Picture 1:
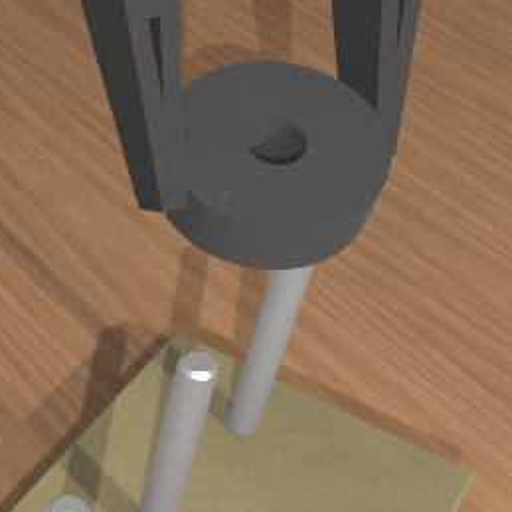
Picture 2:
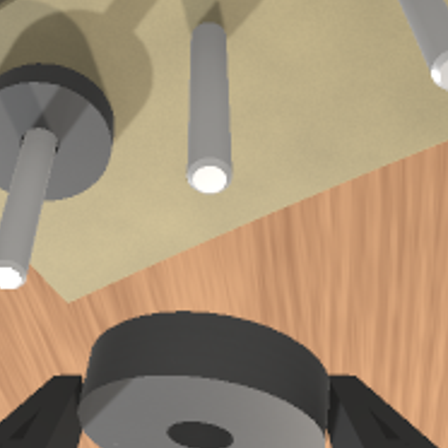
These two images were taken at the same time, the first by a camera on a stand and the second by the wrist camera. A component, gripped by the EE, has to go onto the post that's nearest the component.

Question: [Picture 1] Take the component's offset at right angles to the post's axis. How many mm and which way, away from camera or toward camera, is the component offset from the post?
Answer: 3.0 mm toward the camera.
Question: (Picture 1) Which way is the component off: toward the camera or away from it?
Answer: Toward the camera, 3.0 mm.
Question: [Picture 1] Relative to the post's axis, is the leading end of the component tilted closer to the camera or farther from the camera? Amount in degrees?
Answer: 14° farther
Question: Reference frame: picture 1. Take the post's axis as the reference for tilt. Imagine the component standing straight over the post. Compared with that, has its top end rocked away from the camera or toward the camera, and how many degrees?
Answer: Toward the camera, 14 degrees.
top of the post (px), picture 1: [199, 361]
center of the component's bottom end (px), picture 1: [261, 184]
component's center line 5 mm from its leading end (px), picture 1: [268, 163]
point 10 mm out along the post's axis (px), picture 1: [209, 323]
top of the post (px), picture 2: [209, 179]
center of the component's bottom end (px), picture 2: [209, 376]
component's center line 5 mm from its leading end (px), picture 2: [204, 407]
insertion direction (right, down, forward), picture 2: [0.00, -0.77, 0.63]
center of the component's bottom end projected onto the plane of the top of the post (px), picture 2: [208, 196]
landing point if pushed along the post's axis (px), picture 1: [208, 374]
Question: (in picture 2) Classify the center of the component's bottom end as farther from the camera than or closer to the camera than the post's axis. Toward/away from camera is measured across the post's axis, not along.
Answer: farther
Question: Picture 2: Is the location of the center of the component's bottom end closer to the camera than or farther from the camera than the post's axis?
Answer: farther
